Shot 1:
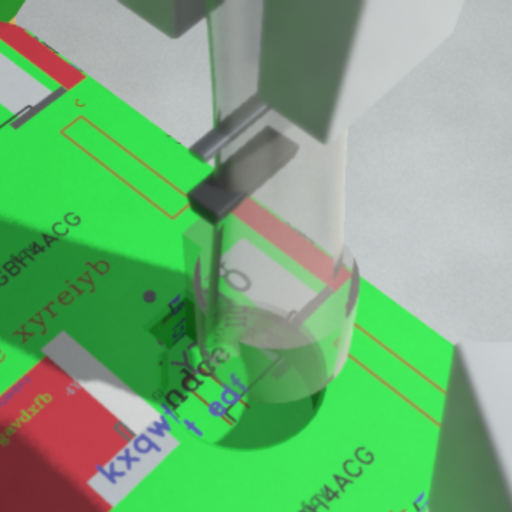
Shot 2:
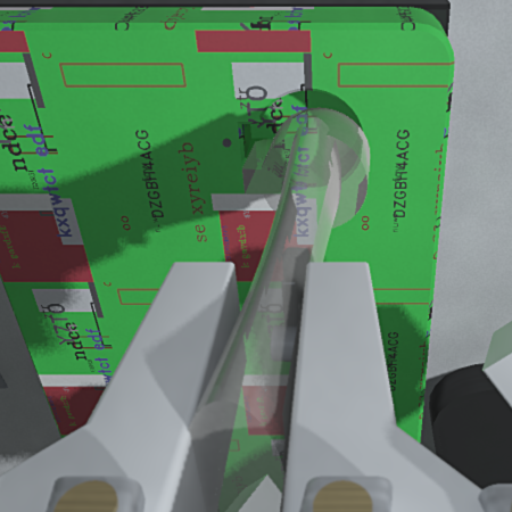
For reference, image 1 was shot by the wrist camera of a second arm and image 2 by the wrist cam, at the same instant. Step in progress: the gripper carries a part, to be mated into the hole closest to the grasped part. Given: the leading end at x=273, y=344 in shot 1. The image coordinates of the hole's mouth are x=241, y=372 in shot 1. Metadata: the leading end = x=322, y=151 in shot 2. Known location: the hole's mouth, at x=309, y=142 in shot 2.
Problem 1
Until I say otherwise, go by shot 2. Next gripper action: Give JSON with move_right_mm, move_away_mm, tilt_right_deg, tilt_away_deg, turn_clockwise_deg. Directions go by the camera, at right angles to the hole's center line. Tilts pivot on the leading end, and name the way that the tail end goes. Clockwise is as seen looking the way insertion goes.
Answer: {"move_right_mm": -2.9, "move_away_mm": 2.5, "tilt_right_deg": 4, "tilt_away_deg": 0, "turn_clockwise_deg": 0}
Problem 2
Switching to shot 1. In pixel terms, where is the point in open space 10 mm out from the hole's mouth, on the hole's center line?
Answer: x=245, y=337
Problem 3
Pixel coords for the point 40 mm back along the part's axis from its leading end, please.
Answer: x=283, y=135
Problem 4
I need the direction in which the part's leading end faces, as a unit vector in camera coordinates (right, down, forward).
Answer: [0.03, 0.53, 0.85]
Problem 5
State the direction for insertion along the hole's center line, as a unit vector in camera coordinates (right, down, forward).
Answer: [-0.01, 0.49, 0.87]
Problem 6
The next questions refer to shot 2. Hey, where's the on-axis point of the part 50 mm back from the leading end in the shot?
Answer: x=286, y=292
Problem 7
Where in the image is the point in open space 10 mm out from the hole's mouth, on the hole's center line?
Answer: x=306, y=161
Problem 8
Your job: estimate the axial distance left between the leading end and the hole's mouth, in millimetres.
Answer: 9 mm
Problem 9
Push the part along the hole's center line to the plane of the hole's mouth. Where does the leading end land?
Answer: x=323, y=133
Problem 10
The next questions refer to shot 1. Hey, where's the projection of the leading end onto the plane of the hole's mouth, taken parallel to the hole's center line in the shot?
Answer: x=268, y=376
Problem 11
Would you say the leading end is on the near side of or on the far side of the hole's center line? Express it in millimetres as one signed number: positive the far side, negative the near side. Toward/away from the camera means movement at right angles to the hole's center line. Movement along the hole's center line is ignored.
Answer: 0
